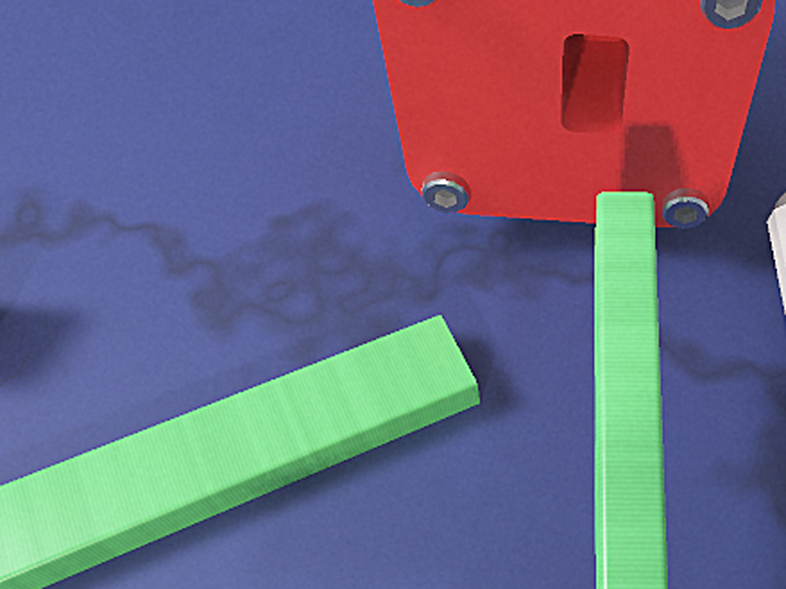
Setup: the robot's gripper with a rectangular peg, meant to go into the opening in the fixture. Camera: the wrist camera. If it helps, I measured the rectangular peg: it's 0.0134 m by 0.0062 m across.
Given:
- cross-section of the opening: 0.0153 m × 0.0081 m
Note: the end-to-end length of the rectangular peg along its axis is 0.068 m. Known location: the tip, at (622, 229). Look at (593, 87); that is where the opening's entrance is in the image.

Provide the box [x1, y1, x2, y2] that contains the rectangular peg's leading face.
[594, 192, 654, 261]
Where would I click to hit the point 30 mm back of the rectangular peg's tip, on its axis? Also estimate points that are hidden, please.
(627, 473)
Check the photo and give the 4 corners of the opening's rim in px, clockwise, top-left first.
(563, 33), (630, 37), (620, 135), (560, 131)
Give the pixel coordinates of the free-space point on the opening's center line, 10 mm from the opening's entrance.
(589, 145)
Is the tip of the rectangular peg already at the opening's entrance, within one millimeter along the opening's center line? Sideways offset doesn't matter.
No
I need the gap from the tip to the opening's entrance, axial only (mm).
22.3 mm
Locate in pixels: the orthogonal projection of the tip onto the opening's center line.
(584, 224)
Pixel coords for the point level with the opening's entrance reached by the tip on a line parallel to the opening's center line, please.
(627, 92)
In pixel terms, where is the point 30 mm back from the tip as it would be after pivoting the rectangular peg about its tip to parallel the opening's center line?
(613, 463)
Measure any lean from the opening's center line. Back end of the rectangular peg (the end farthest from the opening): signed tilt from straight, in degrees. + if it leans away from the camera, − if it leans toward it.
5°
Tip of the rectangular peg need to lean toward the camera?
No
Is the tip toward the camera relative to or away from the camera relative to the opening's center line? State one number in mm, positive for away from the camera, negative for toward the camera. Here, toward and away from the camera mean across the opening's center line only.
0.6
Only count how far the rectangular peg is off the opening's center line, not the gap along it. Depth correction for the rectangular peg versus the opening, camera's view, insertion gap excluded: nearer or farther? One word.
nearer
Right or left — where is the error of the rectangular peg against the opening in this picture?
Right
